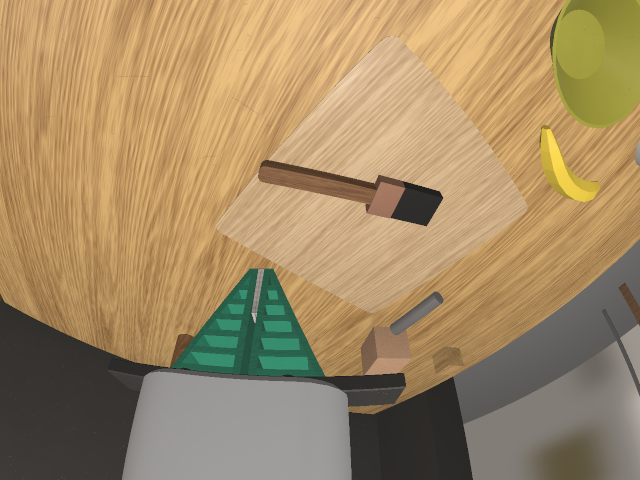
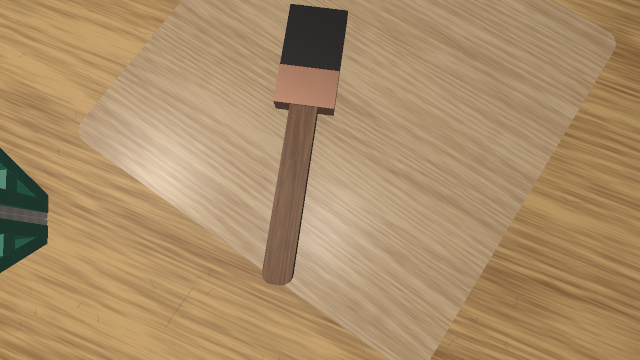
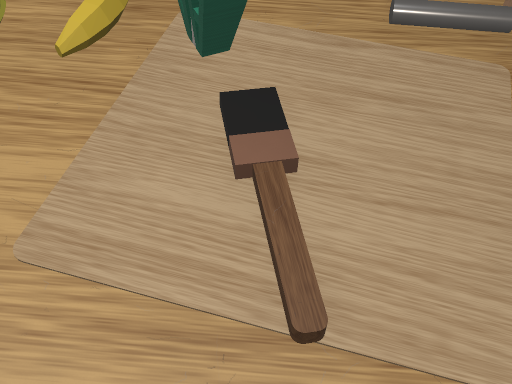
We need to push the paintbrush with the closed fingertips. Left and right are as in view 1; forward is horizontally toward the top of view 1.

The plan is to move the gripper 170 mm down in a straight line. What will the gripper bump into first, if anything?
The table
